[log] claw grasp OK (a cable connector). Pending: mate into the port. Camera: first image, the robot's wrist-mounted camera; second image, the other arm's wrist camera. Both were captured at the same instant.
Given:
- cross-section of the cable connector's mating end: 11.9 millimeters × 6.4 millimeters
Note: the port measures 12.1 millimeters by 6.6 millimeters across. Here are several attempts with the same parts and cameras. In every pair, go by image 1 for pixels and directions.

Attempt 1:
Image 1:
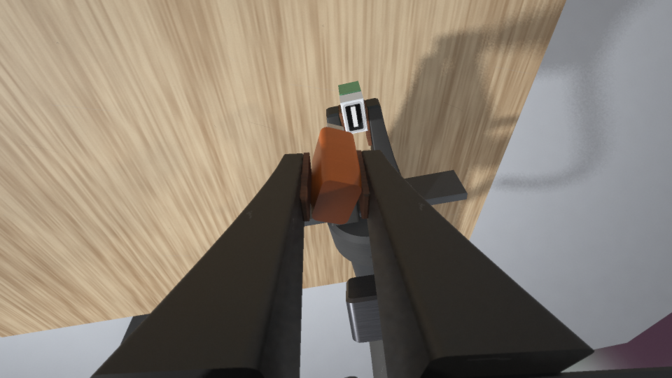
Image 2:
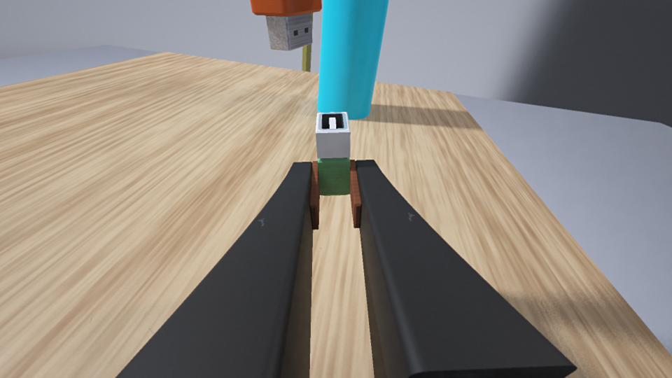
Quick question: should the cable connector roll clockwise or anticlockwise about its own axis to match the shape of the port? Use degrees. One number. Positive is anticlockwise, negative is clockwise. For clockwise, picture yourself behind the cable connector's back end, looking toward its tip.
28
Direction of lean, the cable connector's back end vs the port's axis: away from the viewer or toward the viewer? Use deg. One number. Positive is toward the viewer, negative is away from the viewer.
-1
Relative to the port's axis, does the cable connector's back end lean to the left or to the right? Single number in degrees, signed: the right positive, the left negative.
1
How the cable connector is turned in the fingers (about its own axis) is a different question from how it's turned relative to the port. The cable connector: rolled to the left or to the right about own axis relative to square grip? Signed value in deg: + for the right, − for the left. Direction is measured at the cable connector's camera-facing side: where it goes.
18
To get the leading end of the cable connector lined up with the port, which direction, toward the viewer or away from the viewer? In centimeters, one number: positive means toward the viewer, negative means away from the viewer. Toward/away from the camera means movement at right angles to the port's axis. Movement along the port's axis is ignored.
-0.27
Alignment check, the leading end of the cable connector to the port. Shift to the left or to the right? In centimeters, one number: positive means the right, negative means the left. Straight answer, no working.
1.04

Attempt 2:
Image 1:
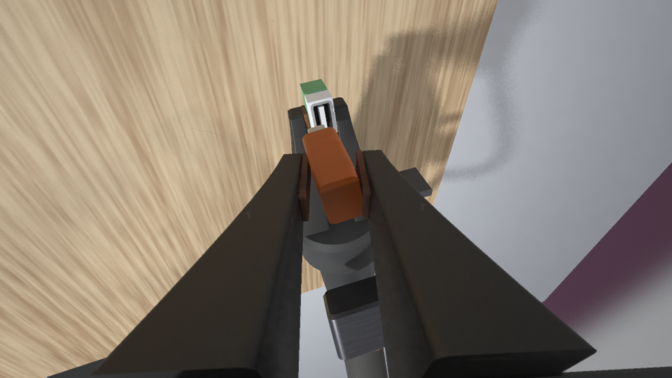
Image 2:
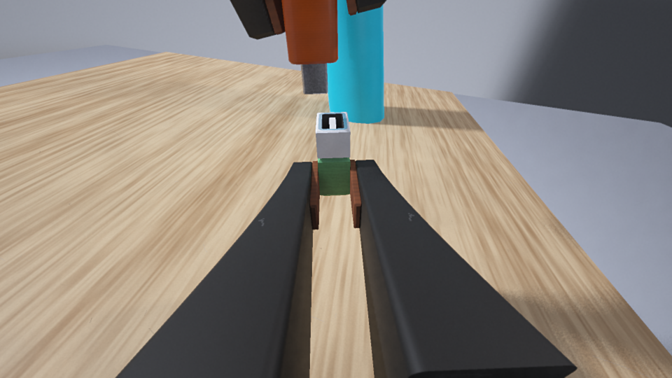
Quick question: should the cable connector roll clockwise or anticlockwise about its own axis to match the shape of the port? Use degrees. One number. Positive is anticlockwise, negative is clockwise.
-3
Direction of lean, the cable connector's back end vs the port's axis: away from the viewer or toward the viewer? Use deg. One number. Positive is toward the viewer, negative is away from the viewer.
0
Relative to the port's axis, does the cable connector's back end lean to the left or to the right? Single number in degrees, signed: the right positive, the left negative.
0
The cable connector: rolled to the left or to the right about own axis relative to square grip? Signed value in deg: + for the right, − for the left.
-10
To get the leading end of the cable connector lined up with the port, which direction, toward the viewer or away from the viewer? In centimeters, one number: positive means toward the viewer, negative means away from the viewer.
0.18
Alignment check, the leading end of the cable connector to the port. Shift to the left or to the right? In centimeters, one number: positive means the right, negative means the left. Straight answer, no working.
0.49

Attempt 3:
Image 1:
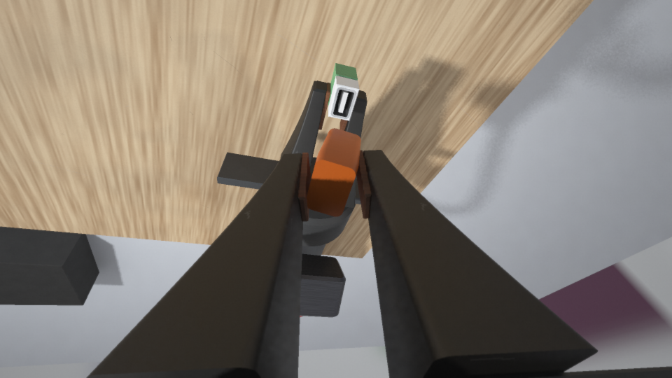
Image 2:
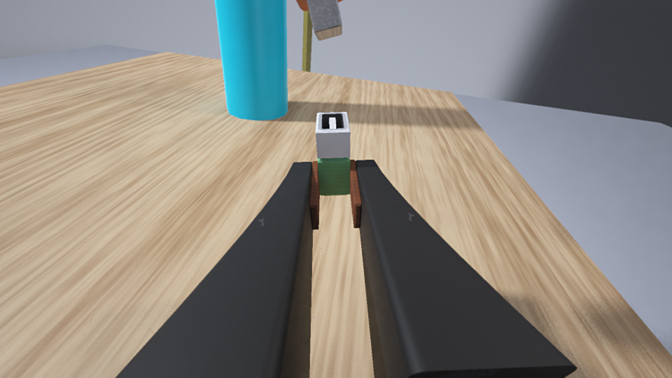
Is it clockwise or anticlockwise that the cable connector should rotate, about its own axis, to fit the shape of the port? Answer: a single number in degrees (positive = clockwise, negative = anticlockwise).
-1
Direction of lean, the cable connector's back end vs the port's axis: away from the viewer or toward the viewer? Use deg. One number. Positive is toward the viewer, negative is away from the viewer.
18
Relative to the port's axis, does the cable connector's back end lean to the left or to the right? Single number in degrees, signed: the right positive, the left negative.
-6
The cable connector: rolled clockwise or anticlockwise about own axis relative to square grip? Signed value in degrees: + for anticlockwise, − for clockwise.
-18
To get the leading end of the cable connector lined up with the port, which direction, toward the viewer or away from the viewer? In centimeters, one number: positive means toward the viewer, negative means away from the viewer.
0.48
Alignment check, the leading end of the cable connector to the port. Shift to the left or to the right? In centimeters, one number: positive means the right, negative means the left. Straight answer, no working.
0.17
